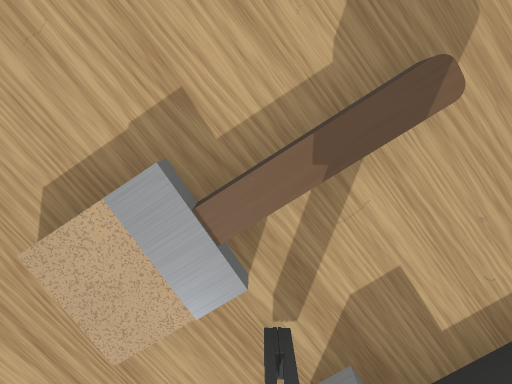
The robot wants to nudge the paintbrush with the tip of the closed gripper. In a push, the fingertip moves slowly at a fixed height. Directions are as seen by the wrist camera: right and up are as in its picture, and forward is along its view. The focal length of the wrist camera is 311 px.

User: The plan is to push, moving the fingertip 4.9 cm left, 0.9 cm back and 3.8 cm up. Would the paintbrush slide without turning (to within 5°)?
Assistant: No
